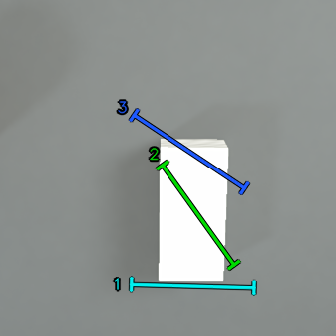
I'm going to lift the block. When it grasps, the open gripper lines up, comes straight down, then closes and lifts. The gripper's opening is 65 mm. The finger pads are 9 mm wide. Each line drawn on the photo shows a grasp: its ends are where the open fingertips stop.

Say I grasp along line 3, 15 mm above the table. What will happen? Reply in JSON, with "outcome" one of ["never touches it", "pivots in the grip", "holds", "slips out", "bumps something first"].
{"outcome": "slips out"}
